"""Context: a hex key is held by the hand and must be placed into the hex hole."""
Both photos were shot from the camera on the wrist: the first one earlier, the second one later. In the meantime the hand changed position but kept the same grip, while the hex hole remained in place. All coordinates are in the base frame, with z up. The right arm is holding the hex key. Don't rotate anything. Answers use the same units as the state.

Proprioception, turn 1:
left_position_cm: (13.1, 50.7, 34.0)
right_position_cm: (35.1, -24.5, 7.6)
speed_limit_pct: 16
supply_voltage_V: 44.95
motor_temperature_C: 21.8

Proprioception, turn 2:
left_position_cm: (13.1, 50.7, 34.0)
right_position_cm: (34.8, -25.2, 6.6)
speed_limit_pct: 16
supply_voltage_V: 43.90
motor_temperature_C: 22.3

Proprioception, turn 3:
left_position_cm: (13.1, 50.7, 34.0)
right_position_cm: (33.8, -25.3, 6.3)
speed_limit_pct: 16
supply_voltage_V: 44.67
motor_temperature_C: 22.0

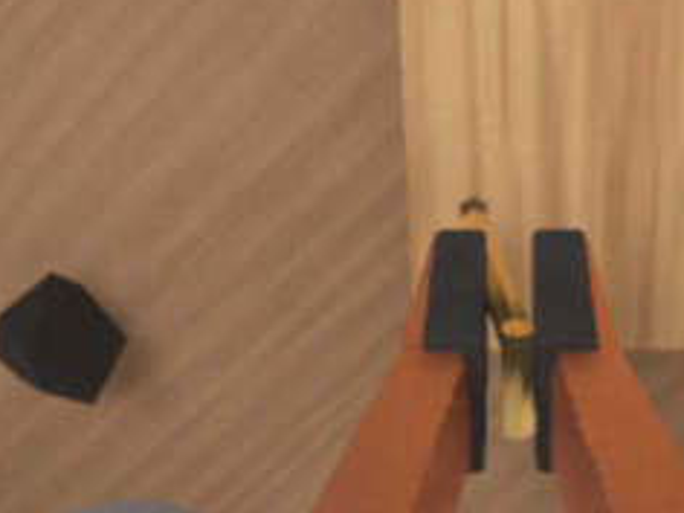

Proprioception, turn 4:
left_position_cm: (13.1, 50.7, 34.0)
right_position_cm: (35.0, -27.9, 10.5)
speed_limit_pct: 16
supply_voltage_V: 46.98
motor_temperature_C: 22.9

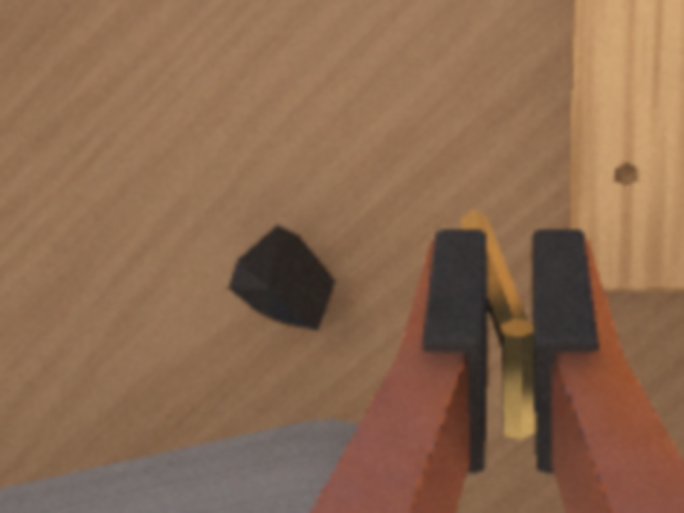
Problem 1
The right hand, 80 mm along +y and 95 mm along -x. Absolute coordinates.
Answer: (25.5, -19.9, 10.5)
